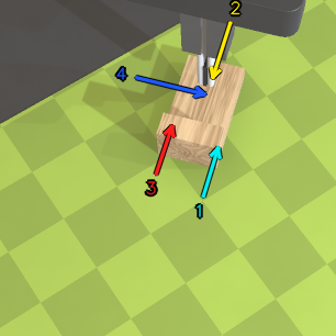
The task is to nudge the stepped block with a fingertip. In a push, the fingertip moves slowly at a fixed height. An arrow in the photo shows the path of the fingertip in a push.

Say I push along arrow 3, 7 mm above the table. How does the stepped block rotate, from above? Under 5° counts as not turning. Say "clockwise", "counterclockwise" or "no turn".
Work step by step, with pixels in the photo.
The push goes from [156, 173] to [172, 126].
In the photo, it goes mostly up.
The center of mass is at [199, 117].
The push's line passes left of the center of mass.
Pushing up, left of the center of mass, turns it clockwise.
Answer: clockwise
